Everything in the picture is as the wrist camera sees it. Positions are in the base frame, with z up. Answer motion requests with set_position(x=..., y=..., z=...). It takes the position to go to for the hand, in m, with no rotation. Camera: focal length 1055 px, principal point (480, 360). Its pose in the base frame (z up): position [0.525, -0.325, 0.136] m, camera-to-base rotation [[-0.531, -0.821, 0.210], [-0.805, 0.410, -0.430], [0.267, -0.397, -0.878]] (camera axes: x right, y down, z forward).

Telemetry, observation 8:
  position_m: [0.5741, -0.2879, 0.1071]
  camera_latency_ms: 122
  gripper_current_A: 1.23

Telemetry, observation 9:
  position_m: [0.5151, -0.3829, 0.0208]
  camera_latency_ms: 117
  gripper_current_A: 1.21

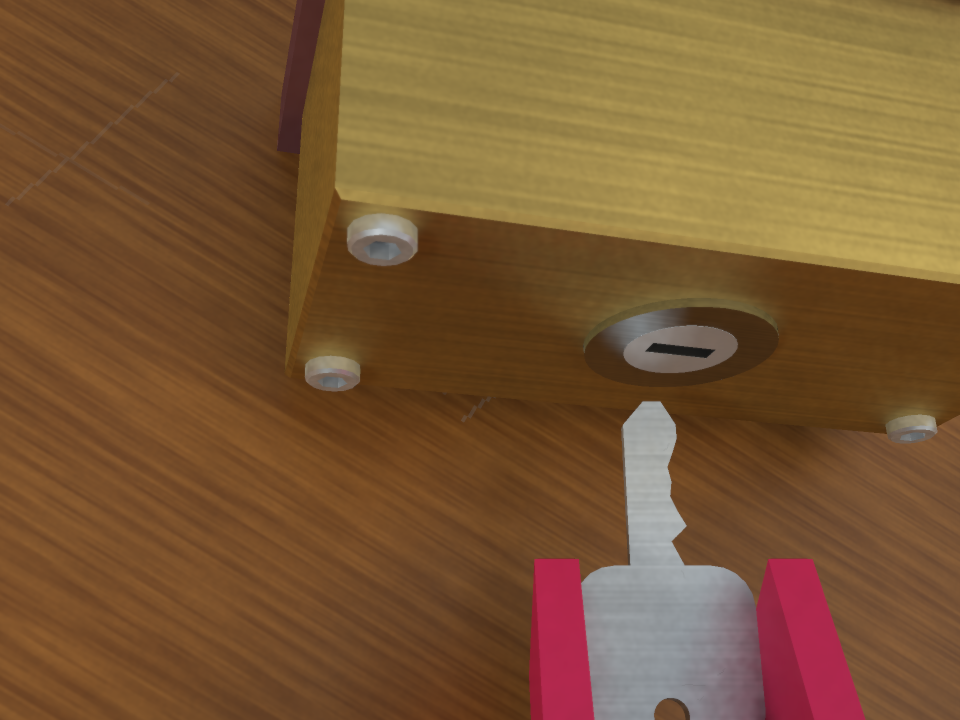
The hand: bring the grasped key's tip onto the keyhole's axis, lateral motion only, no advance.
set_position(x=0.5151, y=-0.3828, z=0.0303)
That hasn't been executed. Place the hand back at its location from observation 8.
set_position(x=0.5741, y=-0.2879, z=0.1071)
